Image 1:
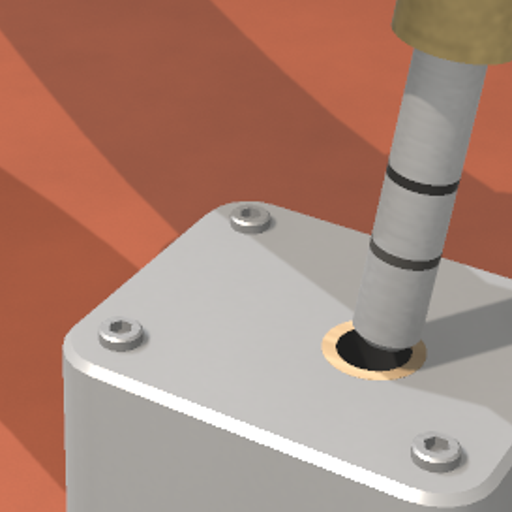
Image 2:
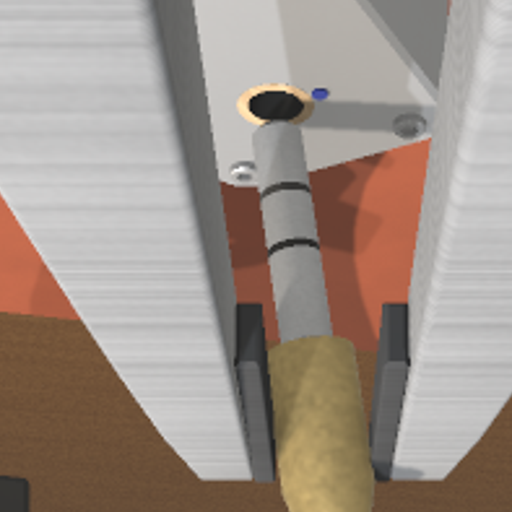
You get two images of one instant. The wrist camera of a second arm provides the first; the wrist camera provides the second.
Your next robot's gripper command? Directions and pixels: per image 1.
Swing the grasped audio plug's back end 8 degrees to the left and 3 degrees toward the viewer, pivoting on its tip. Shift the grasped audio plug 1 mm to the left and 1 mm away from the viewer. Then push it straight in.
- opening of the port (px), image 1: (373, 349)
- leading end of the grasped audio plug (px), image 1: (384, 336)
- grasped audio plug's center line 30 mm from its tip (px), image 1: (455, 37)
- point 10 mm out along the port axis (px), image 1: (379, 256)
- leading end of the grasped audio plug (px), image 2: (275, 128)
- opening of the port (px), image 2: (275, 106)
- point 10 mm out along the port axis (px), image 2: (274, 177)
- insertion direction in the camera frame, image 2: [0.00, -0.96, 0.29]
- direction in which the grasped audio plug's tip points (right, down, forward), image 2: [-0.14, -0.96, 0.24]
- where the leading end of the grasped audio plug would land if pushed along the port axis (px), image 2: (275, 113)
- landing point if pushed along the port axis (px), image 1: (383, 357)
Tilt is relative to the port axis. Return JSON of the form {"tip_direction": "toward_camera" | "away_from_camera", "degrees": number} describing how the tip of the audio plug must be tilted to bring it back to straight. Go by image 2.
{"tip_direction": "away_from_camera", "degrees": 3}
